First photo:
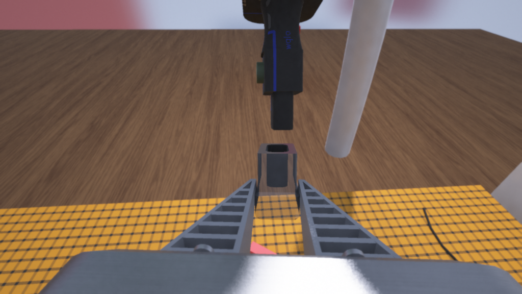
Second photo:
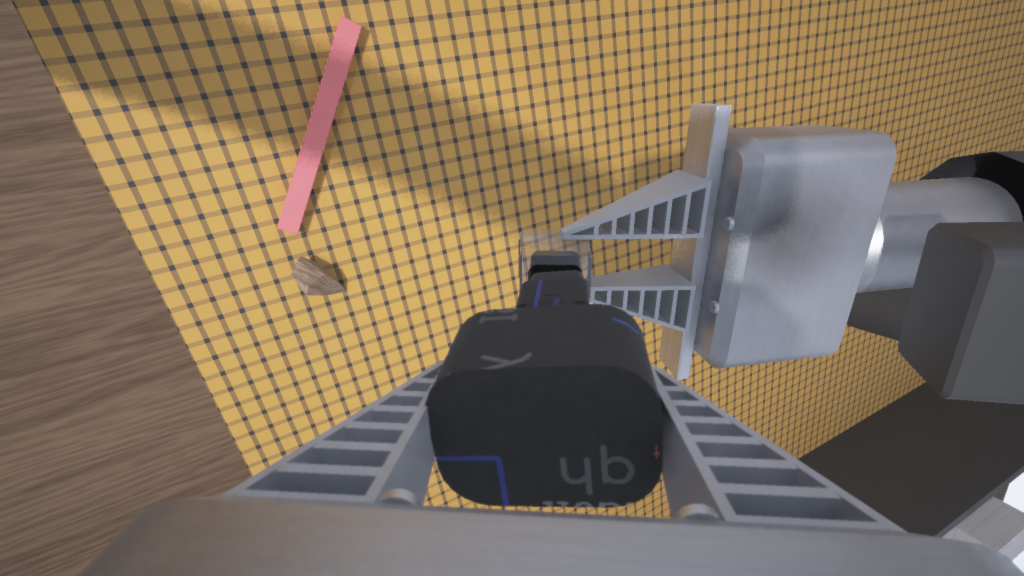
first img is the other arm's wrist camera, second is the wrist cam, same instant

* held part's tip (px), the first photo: [281, 129]
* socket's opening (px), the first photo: [277, 147]
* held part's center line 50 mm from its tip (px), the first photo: [281, 14]
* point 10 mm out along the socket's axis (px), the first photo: [277, 126]
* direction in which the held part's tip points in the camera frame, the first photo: [0.01, 0.99, 0.13]
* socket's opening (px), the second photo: [555, 277]
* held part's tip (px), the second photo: [557, 282]
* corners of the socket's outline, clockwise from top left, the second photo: [529, 265], [581, 265], [580, 290], [529, 289]
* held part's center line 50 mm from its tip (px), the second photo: [550, 360]
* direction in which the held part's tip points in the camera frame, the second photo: [0.12, -0.40, 0.91]
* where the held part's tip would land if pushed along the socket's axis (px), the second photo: [557, 272]
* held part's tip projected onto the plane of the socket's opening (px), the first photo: [281, 148]
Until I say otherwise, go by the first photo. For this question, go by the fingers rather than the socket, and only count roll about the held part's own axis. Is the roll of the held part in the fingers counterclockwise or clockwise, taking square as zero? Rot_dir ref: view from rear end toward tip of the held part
counterclockwise
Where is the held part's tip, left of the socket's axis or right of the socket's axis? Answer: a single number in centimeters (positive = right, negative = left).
+0.19
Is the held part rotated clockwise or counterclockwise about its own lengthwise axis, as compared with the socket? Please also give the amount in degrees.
counterclockwise, 6°
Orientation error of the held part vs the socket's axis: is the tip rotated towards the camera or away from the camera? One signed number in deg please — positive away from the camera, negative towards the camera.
-3
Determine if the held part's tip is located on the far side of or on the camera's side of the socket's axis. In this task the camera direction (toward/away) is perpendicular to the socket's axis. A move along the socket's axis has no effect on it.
camera's side
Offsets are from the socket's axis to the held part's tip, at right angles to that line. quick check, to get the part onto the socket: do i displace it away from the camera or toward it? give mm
away from the camera, 0.8 mm
